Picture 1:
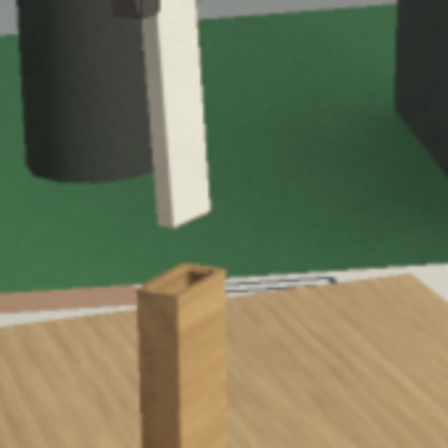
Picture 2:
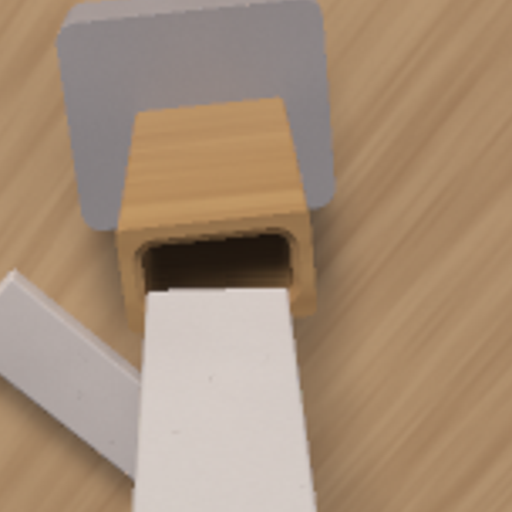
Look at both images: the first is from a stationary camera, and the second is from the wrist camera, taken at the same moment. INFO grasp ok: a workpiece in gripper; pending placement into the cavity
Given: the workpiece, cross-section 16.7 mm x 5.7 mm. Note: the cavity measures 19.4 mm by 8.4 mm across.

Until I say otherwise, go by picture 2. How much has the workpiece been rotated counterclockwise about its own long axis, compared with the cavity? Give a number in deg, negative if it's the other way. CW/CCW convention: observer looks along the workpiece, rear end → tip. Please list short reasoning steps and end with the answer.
Across its tip, its midline runs from (154, 311) to (281, 307)
Matched to the cavity, that would run from (154, 315) to (281, 302)
So it's rolled about 4° clockwise
=> -4
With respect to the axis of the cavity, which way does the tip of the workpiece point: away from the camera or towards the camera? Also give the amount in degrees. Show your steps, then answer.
If it were straight, the workpiece would be seen about 20° from end-on
It's seen about 24° from end-on
Its rear end leans 24 - 20 = 4° away from the camera, so its tip points towards the camera
=> towards, 4°
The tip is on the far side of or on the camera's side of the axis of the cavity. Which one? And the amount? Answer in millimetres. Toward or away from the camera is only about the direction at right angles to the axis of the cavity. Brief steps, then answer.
Picture 2: tip at (217, 309), cavity at (217, 273)
Picture 1: tip at (184, 219), cavity at (180, 279)
Let g be the gap along the axis, d the offset away from picture 2's camera, and s the offset to the right in picture 2
s ≈ -0.1 mm
In picture 2 it looks 4.2 mm out along the axis: 0.32 g + 0.95 d = 4.2
In picture 1 it looks 16.1 mm out along the axis: 0.95 g + 0.19 d - 0.26 s = 16.1
Solving: g = 17.2 mm, d = -1.4 mm
=> camera's side, 1.4 mm
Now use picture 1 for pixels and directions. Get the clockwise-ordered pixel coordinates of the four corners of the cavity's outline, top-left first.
(148, 287), (186, 267), (212, 270), (175, 292)
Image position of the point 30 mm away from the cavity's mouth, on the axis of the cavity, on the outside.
(178, 173)
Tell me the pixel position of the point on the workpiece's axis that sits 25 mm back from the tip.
(177, 128)
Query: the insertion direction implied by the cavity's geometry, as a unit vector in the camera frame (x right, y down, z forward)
[0.09, 0.90, 0.43]
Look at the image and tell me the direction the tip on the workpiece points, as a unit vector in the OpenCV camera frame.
[0.14, 0.91, 0.39]
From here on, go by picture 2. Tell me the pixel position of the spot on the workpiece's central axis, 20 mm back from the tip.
(220, 384)
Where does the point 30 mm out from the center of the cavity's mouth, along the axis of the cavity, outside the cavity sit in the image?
(220, 360)
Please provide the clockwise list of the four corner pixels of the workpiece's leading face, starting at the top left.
(153, 294), (281, 290), (281, 323), (155, 327)
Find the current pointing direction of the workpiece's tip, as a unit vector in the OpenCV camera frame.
[-0.02, -0.52, 0.85]
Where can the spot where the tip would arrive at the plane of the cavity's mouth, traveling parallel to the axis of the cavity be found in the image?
(216, 262)
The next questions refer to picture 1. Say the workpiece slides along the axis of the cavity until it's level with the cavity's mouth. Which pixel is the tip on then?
(185, 279)
